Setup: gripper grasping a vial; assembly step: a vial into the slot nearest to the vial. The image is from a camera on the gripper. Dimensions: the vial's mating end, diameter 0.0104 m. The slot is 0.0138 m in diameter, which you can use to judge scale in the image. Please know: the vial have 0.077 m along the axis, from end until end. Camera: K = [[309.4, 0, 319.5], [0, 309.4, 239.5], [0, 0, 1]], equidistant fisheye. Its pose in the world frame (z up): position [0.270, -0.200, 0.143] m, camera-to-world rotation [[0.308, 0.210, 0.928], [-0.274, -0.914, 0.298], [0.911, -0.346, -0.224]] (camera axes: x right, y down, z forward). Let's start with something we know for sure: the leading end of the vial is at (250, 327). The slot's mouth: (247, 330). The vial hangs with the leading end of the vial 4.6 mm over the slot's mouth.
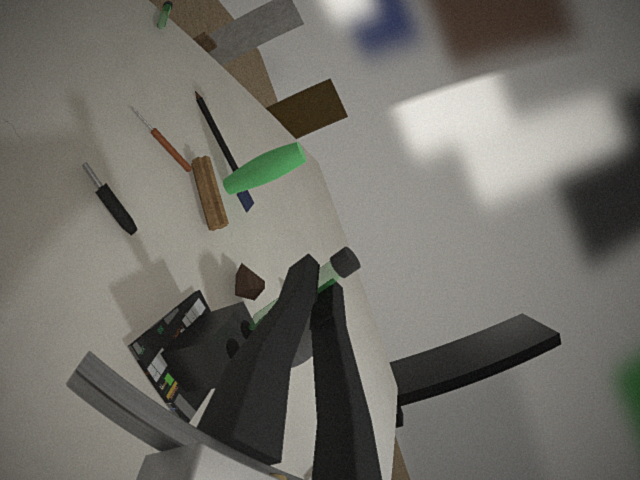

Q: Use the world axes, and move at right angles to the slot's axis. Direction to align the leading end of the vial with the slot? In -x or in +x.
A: +x
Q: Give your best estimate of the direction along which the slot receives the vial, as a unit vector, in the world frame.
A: [0.00, 0.00, -1.00]
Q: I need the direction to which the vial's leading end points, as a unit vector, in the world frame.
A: [0.19, -0.22, -0.96]
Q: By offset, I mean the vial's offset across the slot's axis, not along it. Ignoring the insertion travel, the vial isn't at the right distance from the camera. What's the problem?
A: It's too close to the camera.
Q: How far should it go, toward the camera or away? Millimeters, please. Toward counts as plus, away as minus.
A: -3.3 mm
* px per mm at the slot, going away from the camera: 0.8
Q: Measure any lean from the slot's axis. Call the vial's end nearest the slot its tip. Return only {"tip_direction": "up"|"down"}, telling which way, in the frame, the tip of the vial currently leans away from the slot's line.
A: {"tip_direction": "down"}
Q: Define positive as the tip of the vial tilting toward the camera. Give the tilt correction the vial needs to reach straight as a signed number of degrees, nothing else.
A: 10
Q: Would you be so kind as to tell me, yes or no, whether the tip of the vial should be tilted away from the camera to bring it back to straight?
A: No
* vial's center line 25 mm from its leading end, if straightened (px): (286, 317)
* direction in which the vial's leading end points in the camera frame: [-0.75, 0.57, 0.32]
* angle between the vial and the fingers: 90°
